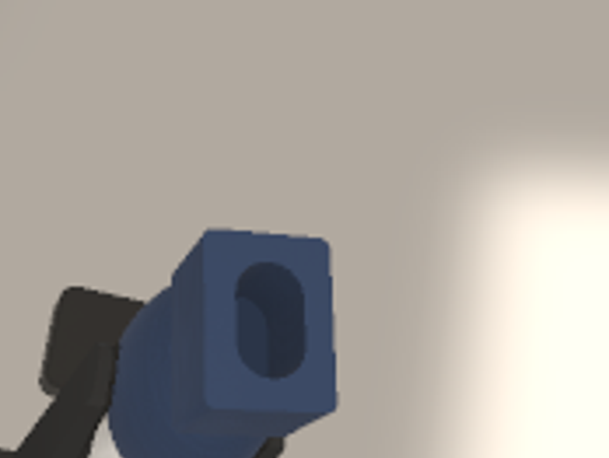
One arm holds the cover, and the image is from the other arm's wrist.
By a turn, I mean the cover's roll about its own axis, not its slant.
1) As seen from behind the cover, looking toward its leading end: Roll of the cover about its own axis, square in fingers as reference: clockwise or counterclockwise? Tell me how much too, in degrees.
10.4 degrees clockwise
